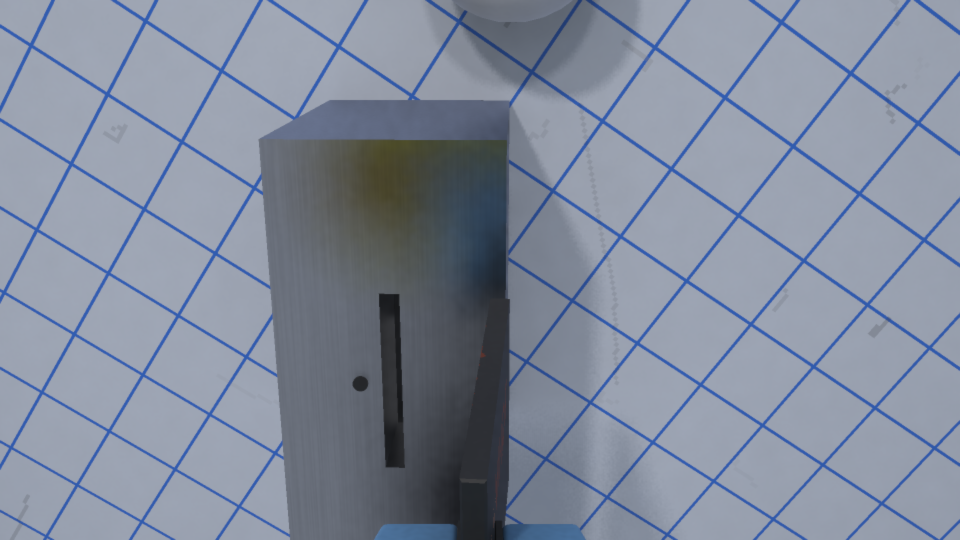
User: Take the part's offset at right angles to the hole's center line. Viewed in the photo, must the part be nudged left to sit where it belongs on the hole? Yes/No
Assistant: Yes
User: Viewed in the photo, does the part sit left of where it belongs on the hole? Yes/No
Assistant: No
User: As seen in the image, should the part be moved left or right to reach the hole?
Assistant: Left
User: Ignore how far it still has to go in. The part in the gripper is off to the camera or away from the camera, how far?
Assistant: To the camera, 7.0 mm.
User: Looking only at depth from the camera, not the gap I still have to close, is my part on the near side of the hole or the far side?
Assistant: It's on the near side.
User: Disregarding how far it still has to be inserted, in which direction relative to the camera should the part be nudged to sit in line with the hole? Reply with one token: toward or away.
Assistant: away
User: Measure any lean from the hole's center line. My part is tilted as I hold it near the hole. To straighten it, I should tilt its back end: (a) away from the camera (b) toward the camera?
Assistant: b
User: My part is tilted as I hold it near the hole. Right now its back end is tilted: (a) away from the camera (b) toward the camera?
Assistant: a
